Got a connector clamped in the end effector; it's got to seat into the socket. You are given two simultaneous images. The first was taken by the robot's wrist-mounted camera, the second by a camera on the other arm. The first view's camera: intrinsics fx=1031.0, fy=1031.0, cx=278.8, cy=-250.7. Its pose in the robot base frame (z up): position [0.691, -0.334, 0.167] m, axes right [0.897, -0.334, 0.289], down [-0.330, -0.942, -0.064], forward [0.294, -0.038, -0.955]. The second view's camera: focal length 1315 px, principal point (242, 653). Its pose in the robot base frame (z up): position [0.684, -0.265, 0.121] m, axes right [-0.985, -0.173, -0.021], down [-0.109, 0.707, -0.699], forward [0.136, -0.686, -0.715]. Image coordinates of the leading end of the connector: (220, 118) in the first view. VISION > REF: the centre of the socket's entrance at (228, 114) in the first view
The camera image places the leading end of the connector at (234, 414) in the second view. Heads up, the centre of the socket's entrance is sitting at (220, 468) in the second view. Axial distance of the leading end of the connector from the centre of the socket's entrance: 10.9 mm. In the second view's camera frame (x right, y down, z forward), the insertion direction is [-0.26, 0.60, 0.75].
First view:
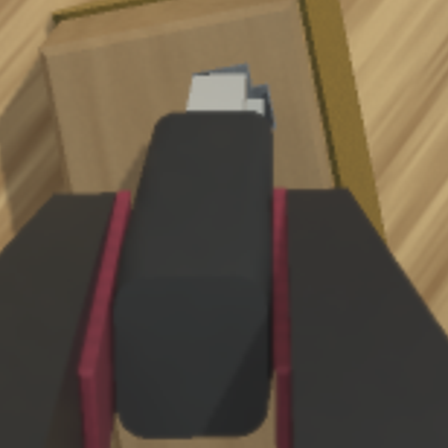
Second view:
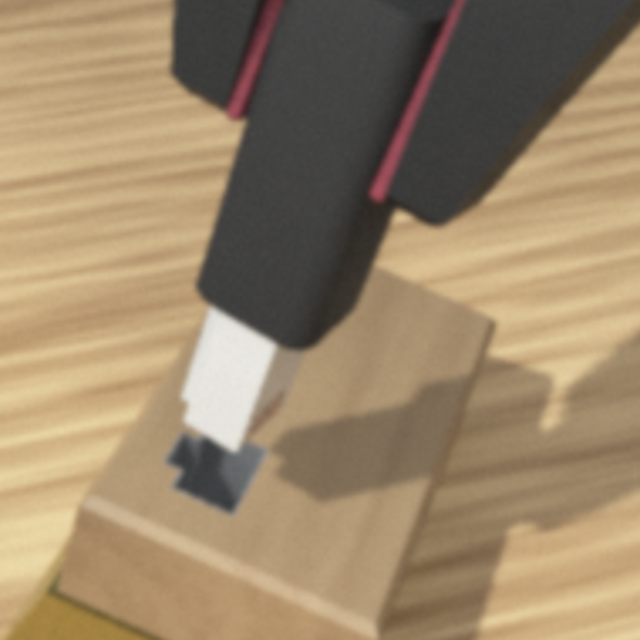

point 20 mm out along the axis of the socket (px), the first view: (219, 172)
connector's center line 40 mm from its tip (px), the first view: (198, 303)
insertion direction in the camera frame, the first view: [0.00, 0.01, 1.00]
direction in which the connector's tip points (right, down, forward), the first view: [-0.01, -0.06, 1.00]
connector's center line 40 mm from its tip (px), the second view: (362, 59)
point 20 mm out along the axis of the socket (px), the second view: (268, 333)
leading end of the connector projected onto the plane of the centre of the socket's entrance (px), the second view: (210, 485)
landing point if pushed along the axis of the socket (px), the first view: (225, 90)
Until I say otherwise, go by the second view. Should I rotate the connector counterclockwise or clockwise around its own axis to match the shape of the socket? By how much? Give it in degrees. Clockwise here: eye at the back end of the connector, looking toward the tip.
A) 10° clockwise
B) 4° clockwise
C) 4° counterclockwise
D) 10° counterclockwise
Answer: D
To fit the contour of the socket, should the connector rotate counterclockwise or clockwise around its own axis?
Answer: counterclockwise
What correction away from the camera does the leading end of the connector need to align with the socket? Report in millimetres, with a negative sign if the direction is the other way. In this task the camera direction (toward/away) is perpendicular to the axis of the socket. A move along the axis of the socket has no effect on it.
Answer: 3.2
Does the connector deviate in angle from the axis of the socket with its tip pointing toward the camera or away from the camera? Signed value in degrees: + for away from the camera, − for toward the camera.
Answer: -4
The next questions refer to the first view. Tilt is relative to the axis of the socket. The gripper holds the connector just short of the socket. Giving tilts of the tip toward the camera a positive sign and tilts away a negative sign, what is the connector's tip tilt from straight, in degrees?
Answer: +3°
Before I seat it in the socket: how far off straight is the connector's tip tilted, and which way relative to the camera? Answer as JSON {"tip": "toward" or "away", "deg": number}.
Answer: {"tip": "toward", "deg": 3}
